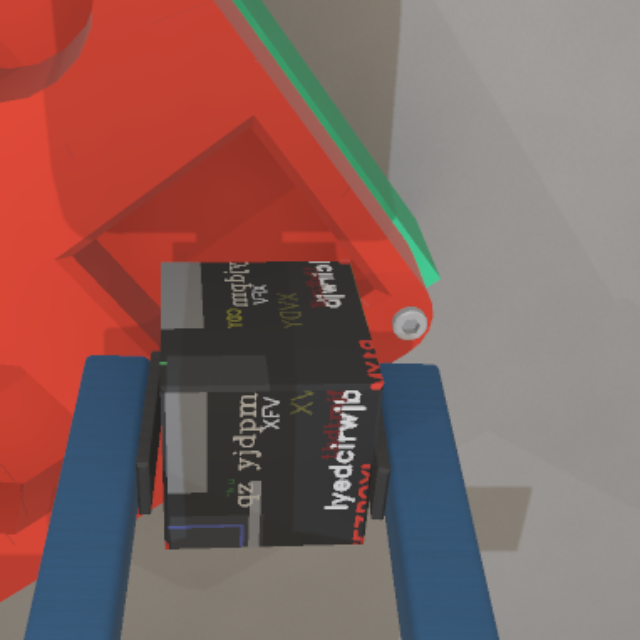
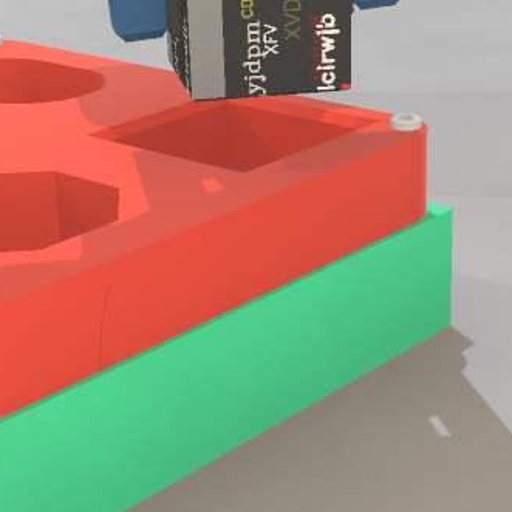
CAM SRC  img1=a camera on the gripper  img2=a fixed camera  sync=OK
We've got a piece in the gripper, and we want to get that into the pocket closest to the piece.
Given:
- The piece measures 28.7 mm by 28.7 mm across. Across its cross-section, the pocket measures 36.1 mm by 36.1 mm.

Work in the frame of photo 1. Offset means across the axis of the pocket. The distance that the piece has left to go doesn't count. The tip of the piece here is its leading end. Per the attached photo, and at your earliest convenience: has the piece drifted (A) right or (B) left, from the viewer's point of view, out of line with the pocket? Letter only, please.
A
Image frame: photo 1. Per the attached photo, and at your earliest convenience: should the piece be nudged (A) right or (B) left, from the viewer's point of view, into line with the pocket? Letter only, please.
B
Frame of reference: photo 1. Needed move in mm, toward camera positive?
5.3 mm
